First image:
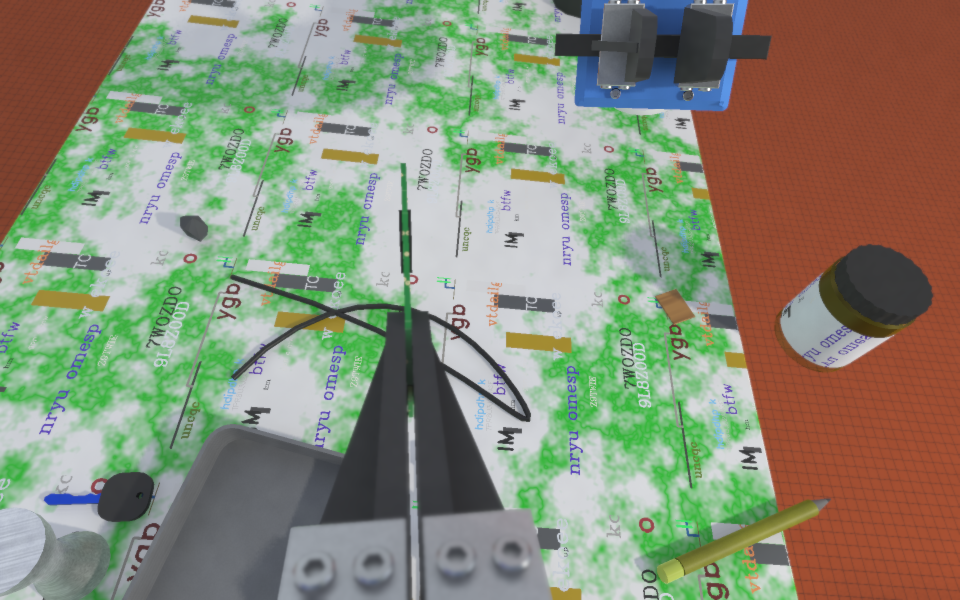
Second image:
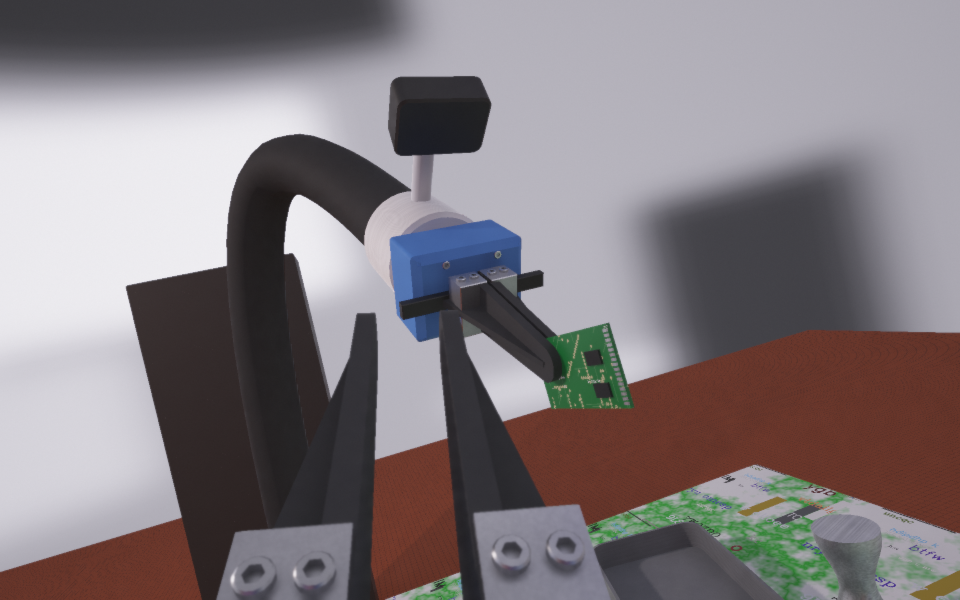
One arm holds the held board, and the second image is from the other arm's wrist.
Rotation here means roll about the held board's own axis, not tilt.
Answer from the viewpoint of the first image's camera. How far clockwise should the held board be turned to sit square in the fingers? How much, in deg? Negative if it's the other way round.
0
